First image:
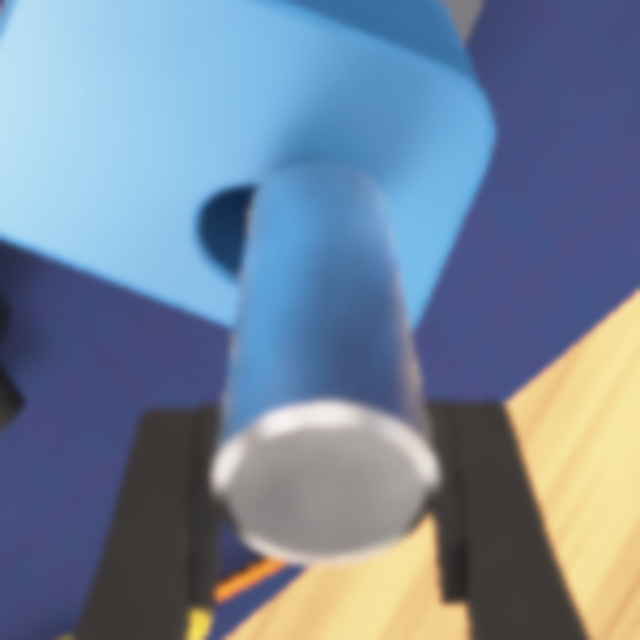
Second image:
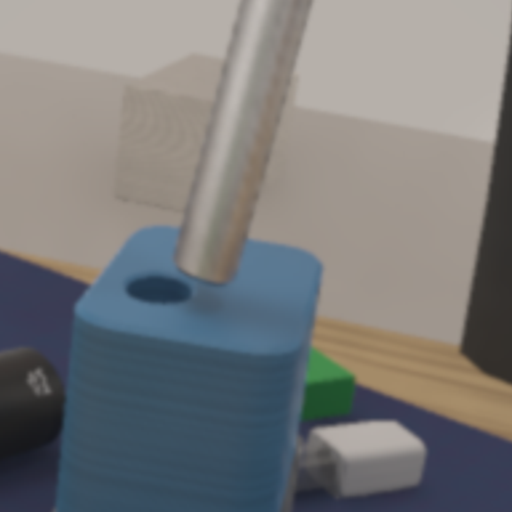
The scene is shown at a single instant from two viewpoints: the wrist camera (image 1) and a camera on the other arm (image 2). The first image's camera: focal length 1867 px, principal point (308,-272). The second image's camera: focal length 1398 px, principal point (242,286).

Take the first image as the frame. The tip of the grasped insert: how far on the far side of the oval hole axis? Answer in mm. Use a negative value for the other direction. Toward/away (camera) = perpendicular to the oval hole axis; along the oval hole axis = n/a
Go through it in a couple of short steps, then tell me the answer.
The first image: tip at (319,207), oval hole at (263,239)
The second image: tip at (202,273), oval hole at (159,287)
Let g be the gap along the axis, d the offset away from the first image's camera, and s the offset to the right in the first image
s ≈ 7.5 mm
In the first image it looks -3.7 mm out along the axis: 0.37 g + 0.93 d - 0.04 s = -3.7
In the second image it looks 3.7 mm out along the axis: 0.94 g - 0.1 d - 0.32 s = 3.7
Solving: g = 5.9 mm, d = -6.0 mm
So: -6.0
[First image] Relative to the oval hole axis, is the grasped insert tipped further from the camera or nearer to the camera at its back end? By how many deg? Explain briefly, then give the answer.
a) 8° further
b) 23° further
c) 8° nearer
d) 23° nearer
If it were straight, the grasped insert would be seen about 21° from end-on
It's seen about 13° from end-on
Its back end leans 21 - 13 = 8° nearer to the camera, so its tip points further from the camera
So: c
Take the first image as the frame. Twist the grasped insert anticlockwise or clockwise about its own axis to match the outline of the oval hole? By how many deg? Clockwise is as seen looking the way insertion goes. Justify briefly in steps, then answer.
Across its tip, its midline runs from (260,208) to (377,206)
Matched to the oval hole, that would run from (265,184) to (372,230)
So it's rolled about 24° anticlockwise
So: Clockwise, 24°
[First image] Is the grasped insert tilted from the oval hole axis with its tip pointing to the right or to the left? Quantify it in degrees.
Right, 1°
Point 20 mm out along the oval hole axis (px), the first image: (265,302)
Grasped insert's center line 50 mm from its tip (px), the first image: (321,316)
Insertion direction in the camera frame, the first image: [-0.04, -0.11, 0.99]
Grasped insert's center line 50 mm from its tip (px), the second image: (269,24)
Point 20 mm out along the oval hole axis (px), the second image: (170,192)
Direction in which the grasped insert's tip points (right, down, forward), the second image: [-0.26, 0.93, 0.25]
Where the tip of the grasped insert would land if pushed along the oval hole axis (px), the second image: (199,300)
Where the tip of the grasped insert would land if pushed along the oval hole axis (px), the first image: (317,191)
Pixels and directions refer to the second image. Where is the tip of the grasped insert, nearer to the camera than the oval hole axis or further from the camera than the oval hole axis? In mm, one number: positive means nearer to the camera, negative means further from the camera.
5.2
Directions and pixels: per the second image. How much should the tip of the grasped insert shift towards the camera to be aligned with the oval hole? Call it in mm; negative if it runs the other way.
-5.2
